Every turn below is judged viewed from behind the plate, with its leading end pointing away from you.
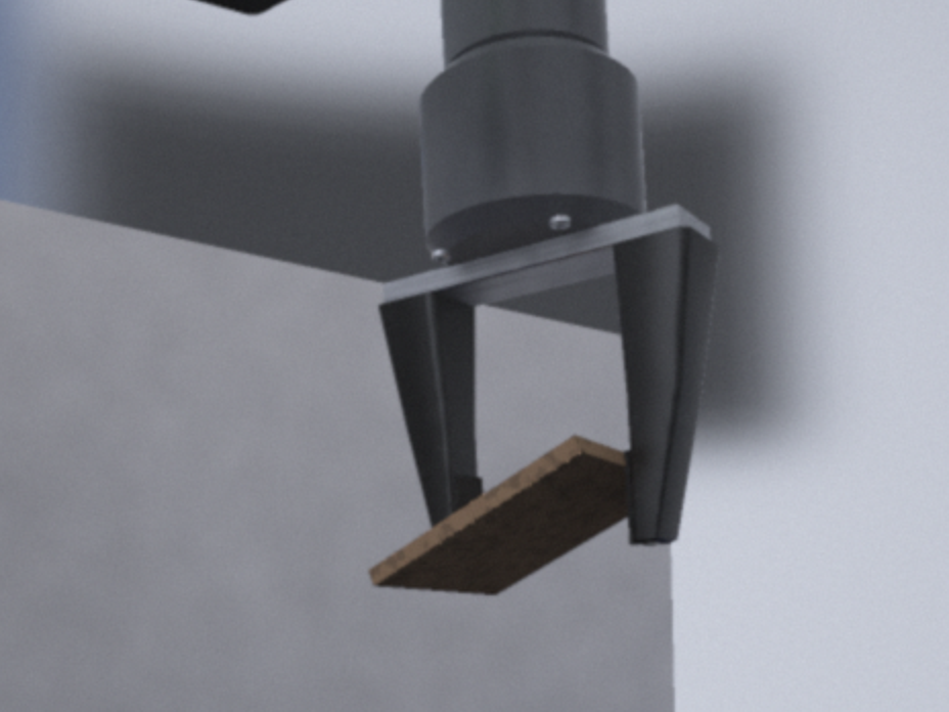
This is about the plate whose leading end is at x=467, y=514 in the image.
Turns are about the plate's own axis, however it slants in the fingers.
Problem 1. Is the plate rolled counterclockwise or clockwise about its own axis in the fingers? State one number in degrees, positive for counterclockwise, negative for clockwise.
-24
